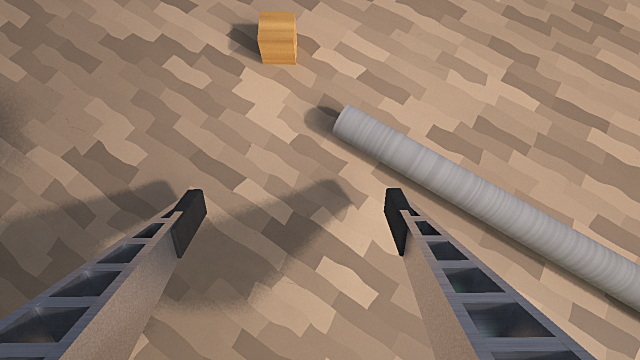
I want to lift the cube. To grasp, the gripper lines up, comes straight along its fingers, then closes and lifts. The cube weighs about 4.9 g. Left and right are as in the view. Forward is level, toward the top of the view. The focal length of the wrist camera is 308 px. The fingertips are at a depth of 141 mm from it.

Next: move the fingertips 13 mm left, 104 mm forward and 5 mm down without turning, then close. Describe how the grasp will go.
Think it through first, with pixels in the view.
Open fingertips: (206, 28) and (348, 28)
Their height above the table: 16 mm
Way in: clear.
The fingers overlap it by 11 mm from their tips.
Width at the pads: 19 mm
Once gripped, the pads press on it head-on.
Weight: about 4.9 g
Center of mass: (278, 39)
The pads can hold that.
Answer: It's held firmly, and lifts cleanly.
